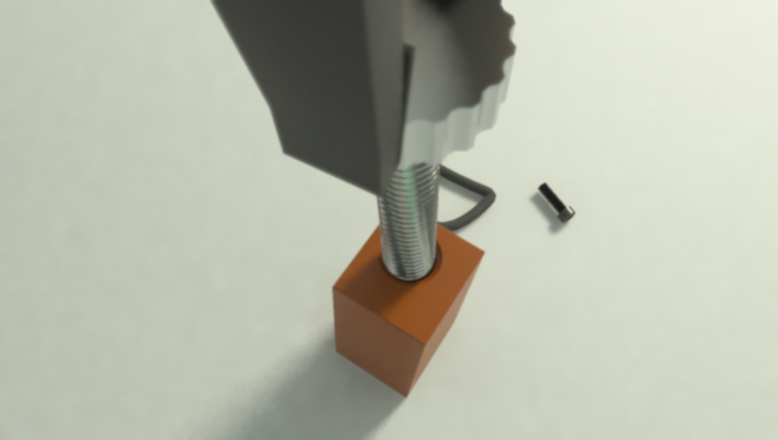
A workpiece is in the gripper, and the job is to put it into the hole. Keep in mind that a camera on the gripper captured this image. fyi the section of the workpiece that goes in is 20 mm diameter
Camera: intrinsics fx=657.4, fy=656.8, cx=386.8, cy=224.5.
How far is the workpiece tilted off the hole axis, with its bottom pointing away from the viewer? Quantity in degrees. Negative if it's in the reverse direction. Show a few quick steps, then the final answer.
If it were straight, the workpiece would be seen about 25° from end-on
It's seen about 23° from end-on
Its top leans 25 - 23 = 2° toward the viewer, so its bottom points away from the viewer
Final answer: +2
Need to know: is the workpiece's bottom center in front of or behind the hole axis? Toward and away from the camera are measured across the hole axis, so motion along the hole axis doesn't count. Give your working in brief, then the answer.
Bottom at [408, 257], hole at [410, 255]
Gap along the axis ≈ 1.9 mm
Pushed straight in, it lands at [408, 259]
Its miss has a component of 4.1 px toward the viewer
Scale that way ≈ 2.34 px/mm
Offset = 4.1 / 2.34 = 1.8 mm
Final answer: in front
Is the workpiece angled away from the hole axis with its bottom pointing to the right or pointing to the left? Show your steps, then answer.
Bottom at [408, 257]
50 mm back along its center line: [407, 196]
If it were straight, that would be at [421, 192]
The difference has a component of 13.3 px to the left
At about 3.16 px/mm, that's 13.3 / 3.16 = 4.2 mm
Its top leans asin(4.2 / 50) = 5° that way, so its bottom points to the right
Final answer: right
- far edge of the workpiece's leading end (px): [413, 236]
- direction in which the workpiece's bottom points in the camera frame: [0.04, 0.43, 0.90]
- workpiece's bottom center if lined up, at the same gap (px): [410, 253]
